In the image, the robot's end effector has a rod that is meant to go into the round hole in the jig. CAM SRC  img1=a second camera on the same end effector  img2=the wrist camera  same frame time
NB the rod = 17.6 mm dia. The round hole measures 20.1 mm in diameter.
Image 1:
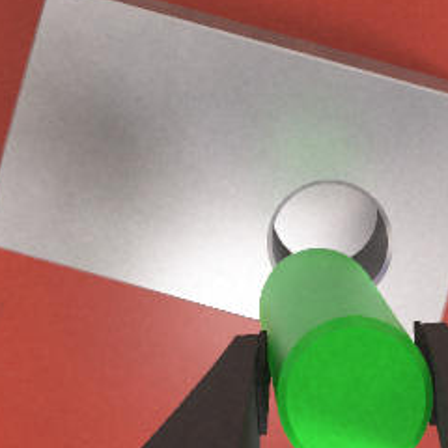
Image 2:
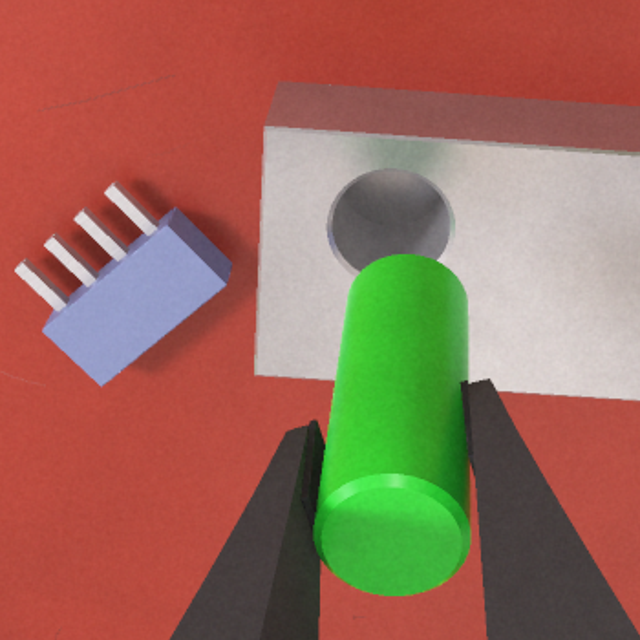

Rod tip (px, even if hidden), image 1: (317, 307)
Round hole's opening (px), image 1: (329, 243)
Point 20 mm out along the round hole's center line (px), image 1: (335, 275)
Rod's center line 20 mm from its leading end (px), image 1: (330, 338)
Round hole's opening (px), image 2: (391, 228)
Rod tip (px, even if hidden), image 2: (407, 303)
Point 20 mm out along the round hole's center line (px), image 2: (389, 281)
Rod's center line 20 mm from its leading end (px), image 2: (402, 386)
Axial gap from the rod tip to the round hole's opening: 31.4 mm
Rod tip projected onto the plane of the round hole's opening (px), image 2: (407, 217)
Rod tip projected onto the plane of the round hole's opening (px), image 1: (311, 251)

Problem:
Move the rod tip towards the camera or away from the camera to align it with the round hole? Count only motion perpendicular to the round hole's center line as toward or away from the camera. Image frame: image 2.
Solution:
Away

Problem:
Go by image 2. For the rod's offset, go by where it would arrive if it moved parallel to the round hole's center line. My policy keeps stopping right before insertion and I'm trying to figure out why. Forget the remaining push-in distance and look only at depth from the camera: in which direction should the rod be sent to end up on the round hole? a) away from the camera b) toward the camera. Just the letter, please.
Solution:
a

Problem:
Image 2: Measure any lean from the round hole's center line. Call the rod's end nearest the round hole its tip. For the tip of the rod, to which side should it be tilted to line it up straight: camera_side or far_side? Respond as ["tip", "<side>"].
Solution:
["tip", "far_side"]

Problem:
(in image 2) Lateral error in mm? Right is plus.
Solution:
2.8 mm

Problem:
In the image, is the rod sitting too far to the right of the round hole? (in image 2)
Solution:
Yes

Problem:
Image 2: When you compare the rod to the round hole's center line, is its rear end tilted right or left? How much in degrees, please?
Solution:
2° left
